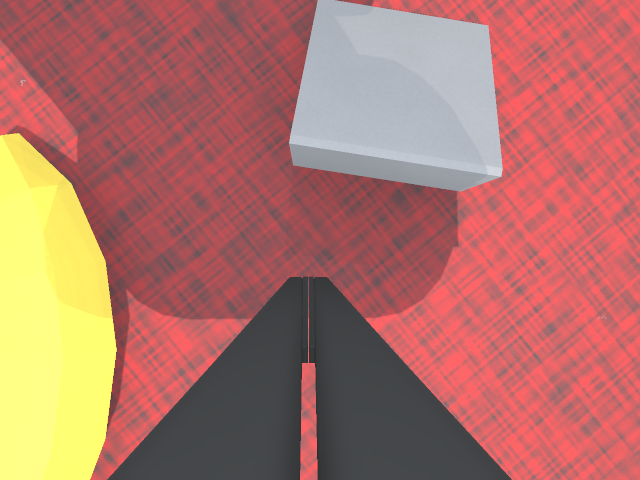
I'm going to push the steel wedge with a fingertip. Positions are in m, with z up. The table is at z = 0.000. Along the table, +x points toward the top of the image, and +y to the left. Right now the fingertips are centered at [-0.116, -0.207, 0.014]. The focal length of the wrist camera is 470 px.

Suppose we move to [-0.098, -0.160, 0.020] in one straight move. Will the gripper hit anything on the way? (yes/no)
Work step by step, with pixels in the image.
Path of the gripper's tip: [308, 283] to [115, 208]
Height above the table: 0.014 m to 0.020 m
Nothing is in the way.
Answer: no

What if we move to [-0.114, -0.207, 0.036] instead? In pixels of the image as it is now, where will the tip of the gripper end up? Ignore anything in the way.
[308, 279]
